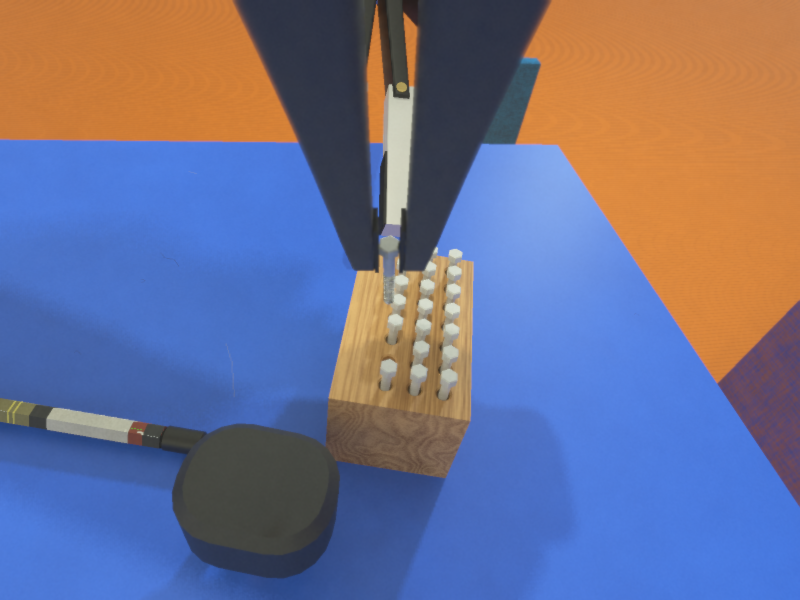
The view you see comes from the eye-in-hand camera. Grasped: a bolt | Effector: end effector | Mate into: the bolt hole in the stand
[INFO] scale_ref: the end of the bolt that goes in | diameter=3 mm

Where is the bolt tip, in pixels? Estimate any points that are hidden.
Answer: (388, 300)
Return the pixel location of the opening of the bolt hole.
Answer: (388, 360)
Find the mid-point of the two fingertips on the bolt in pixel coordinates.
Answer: (389, 262)
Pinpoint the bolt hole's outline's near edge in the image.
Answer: (388, 366)
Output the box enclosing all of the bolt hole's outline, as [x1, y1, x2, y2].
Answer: [382, 355, 395, 366]
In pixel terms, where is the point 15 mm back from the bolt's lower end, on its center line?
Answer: (389, 269)
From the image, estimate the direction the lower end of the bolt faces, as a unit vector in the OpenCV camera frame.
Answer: [-0.02, 0.51, 0.86]
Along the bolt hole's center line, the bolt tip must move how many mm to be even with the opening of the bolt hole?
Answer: 31 mm
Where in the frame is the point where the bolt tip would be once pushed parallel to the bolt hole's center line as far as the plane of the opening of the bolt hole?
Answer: (377, 366)
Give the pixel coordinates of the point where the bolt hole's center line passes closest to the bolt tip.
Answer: (401, 294)
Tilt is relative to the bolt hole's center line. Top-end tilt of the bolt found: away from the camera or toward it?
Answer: The top end is tilted 12.6° toward the camera.
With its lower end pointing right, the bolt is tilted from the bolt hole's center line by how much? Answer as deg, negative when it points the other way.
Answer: 4.4
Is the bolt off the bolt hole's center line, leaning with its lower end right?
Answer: yes
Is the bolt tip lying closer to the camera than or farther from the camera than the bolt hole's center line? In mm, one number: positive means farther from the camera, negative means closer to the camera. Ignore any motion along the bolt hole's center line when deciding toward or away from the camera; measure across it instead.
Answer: -3
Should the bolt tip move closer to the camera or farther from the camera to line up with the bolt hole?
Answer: farther
